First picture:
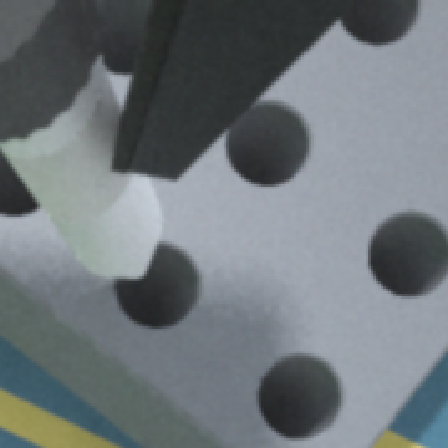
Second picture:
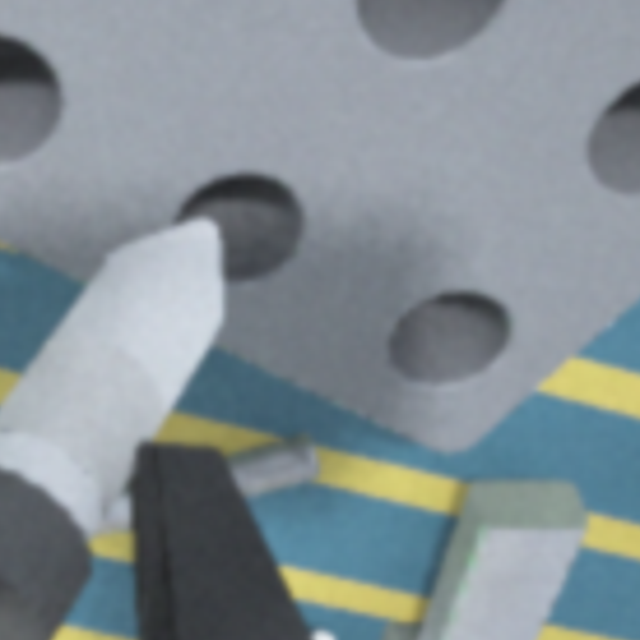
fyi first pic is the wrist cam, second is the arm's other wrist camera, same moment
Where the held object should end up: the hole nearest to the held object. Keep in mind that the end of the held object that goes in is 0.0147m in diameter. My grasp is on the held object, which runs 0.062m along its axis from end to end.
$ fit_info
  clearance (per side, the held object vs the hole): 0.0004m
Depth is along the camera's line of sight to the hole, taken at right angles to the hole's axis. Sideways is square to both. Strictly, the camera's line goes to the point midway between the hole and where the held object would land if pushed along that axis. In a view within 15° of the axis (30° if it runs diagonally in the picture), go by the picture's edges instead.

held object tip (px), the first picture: (137, 268)
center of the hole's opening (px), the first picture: (157, 285)
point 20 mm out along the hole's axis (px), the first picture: (188, 224)
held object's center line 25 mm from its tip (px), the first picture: (95, 191)
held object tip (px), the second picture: (204, 232)
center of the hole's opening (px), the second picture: (238, 232)
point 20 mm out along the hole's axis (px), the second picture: (257, 334)
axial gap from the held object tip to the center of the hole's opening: 2.1 mm
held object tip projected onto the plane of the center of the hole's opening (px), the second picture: (202, 222)
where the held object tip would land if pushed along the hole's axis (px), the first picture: (134, 274)
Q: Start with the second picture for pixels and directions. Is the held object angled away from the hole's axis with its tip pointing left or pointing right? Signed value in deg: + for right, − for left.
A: 25.9
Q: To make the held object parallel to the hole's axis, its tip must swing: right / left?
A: left
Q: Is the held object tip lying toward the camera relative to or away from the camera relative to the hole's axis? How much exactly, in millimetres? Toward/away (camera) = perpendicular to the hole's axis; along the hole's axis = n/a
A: 2.5 mm toward
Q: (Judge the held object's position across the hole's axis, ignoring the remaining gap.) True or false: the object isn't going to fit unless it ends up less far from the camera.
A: False
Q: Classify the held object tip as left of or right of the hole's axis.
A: left
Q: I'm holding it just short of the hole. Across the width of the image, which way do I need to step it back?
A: To the right.
